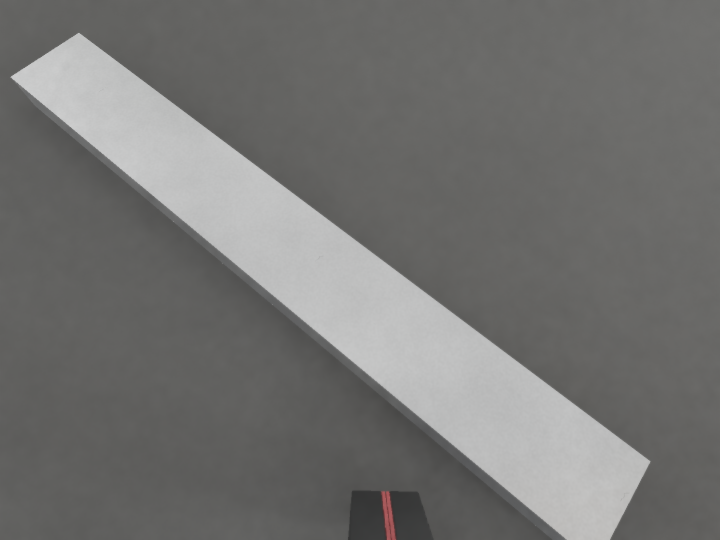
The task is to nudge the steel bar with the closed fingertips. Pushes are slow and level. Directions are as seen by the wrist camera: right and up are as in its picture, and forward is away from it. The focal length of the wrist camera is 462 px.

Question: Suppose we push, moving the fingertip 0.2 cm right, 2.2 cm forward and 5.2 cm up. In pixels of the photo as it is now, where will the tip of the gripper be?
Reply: (386, 310)

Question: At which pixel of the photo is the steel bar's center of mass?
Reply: (282, 248)

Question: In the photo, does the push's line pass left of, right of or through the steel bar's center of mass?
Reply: Right of it

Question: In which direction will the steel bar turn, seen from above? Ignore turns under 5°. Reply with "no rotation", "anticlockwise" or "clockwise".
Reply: anticlockwise

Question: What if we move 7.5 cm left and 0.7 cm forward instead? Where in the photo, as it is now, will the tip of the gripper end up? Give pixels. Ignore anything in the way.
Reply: (108, 505)

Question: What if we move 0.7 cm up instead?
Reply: (384, 492)

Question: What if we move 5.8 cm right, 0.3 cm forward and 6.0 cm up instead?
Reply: (603, 286)
